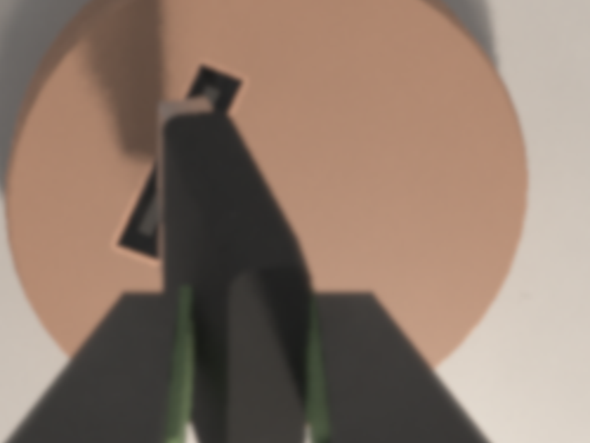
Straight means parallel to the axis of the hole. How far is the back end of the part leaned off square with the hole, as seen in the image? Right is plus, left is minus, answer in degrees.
8.5°
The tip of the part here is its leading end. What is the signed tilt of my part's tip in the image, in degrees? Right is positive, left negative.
-8.5°
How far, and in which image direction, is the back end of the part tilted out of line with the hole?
8.5° to the right
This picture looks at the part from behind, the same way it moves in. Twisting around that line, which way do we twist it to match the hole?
Clockwise.
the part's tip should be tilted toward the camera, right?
no
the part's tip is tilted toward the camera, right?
yes
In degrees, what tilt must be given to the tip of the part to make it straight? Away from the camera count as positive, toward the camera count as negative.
+5.2°
